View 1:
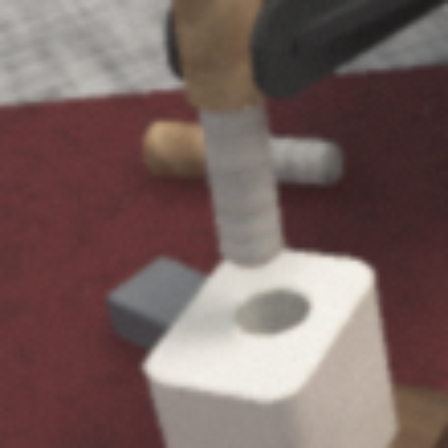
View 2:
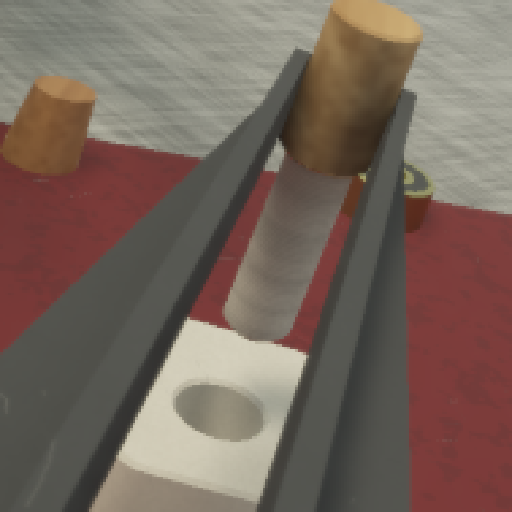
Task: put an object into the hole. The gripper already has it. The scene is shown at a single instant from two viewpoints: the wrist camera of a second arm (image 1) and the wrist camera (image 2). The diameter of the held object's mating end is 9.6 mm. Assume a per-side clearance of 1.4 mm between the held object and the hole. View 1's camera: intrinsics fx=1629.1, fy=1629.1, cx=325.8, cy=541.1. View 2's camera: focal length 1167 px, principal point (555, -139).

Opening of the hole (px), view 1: (272, 310)
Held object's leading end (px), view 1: (253, 257)
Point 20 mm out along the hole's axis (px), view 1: (249, 205)
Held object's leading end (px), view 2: (254, 325)
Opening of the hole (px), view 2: (221, 408)
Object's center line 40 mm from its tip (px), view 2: (358, 67)
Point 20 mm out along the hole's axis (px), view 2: (274, 274)
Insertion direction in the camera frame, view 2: [-0.38, 0.93, 0.05]
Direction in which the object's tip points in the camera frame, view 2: [-0.38, 0.91, 0.15]
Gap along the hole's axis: 11.5 mm
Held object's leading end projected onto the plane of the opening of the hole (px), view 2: (224, 401)
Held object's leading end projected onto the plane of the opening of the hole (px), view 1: (266, 316)
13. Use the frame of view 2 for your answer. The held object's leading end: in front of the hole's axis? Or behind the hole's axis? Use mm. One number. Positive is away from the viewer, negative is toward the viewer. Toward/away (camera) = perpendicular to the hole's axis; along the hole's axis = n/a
1.8
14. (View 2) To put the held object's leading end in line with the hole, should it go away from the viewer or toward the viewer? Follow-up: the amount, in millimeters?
Toward, 1.8 mm
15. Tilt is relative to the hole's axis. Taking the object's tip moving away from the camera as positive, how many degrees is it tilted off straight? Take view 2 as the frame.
5.8°
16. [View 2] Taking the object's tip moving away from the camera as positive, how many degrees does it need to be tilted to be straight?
-5.8°
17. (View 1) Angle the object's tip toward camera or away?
away
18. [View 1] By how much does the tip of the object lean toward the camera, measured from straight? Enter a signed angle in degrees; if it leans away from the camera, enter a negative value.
4.5°
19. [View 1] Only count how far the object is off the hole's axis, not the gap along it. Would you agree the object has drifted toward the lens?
Yes
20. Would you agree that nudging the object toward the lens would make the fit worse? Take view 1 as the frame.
Yes
